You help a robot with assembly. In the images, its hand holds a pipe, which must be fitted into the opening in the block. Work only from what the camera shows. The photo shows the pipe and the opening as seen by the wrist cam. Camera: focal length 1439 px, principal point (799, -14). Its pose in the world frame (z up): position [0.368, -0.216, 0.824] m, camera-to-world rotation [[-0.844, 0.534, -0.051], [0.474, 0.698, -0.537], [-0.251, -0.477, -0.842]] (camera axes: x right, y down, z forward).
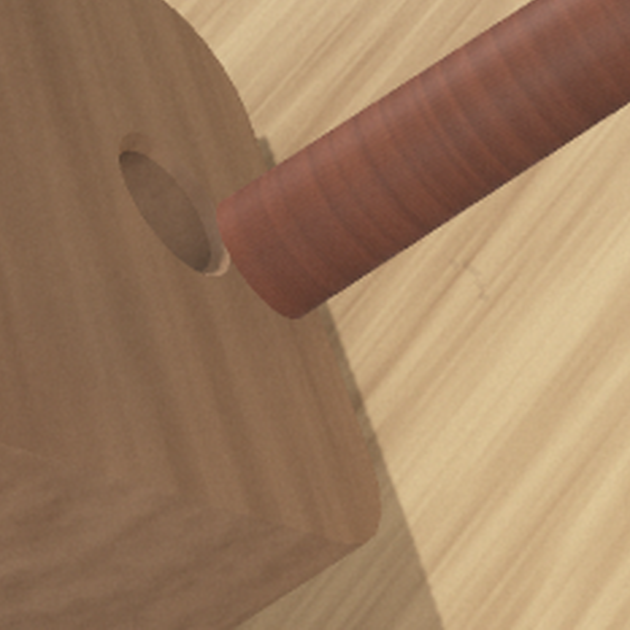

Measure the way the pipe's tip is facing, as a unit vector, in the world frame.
[1.00, 0.02, 0.00]
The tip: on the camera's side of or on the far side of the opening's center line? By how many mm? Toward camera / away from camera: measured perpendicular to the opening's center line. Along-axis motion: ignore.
16.2 mm to the camera's side
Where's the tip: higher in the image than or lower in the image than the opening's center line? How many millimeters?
7.0 mm lower
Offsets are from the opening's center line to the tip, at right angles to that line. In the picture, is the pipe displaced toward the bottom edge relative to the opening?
Yes
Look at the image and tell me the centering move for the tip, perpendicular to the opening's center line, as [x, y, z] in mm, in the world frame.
[0.0, -15.3, -8.8]
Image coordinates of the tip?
(262, 258)
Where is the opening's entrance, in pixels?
(176, 203)
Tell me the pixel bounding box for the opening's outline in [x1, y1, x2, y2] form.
[128, 143, 221, 264]
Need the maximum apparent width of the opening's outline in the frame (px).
142
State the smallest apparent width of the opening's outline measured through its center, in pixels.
56
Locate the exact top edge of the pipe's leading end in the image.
(222, 200)
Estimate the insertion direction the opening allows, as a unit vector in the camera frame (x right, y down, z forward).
[-0.84, 0.53, -0.05]
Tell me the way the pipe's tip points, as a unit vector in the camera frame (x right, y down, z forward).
[-0.84, 0.55, -0.06]
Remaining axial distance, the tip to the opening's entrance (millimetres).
9.0 mm
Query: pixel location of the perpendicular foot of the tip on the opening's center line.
(272, 143)
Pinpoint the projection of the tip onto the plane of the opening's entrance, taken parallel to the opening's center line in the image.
(151, 328)
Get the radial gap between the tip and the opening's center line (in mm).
17.6
